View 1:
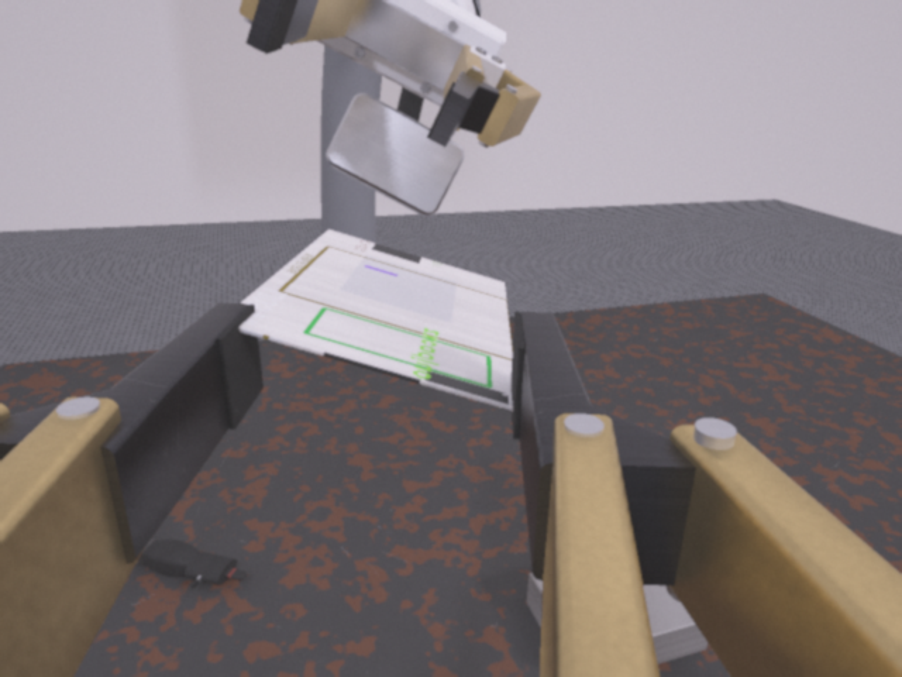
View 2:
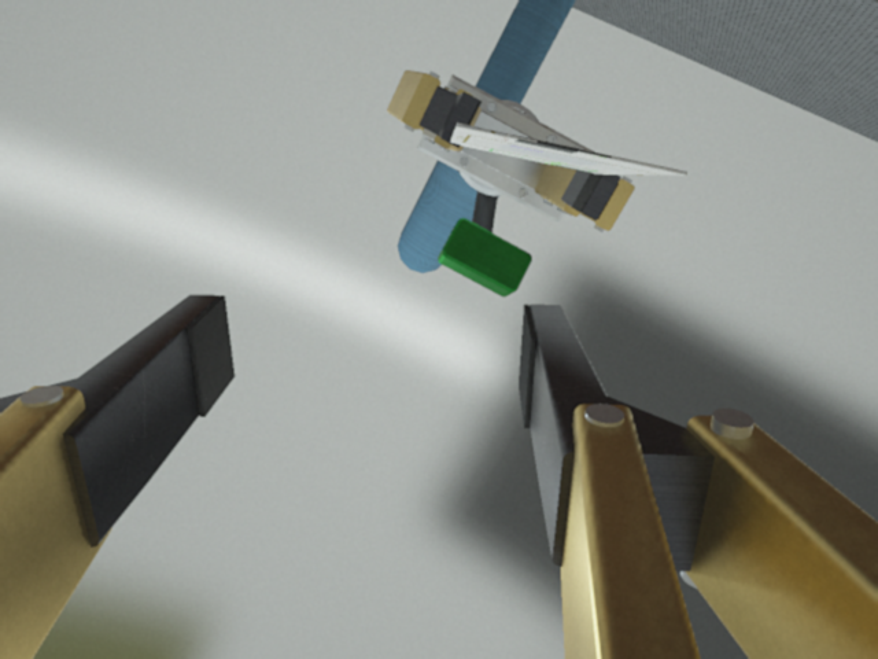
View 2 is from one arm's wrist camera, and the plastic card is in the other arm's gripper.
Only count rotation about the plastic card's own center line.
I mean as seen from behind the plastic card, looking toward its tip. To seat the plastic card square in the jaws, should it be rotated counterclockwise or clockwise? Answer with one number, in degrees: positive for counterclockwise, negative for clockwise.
15.6
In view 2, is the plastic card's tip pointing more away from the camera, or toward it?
toward
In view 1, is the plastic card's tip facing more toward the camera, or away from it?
away
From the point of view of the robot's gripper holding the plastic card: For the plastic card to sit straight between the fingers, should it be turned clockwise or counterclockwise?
counterclockwise
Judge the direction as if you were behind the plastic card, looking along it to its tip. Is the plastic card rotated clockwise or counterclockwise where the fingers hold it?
clockwise
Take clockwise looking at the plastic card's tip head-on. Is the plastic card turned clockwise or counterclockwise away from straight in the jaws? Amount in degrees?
15.6° counterclockwise
